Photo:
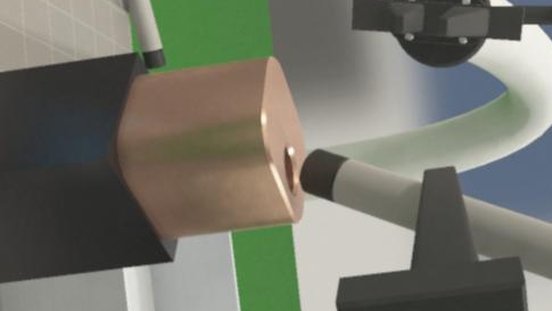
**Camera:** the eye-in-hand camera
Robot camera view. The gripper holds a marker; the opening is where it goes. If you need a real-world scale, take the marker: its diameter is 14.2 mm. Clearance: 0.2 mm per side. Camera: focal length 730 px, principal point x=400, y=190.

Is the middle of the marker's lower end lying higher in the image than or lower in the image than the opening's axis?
Lower

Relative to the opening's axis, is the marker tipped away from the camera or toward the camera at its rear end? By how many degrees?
Toward, 20 degrees

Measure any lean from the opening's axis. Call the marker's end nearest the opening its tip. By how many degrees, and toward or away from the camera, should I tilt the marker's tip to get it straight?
20 degrees, toward the camera.

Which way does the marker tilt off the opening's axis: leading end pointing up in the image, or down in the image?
Up

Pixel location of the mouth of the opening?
x=291, y=169

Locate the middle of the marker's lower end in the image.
x=310, y=170

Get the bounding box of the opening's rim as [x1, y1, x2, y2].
[284, 145, 297, 193]

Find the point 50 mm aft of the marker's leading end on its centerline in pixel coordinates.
x=460, y=220

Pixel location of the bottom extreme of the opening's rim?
x=294, y=193

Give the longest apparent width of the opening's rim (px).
48 px

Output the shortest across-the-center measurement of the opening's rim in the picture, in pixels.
11 px

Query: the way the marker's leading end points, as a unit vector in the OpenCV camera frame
[-0.88, -0.29, 0.37]

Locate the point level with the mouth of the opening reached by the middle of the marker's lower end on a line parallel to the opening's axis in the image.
x=291, y=172

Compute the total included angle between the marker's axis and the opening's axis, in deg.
30 degrees
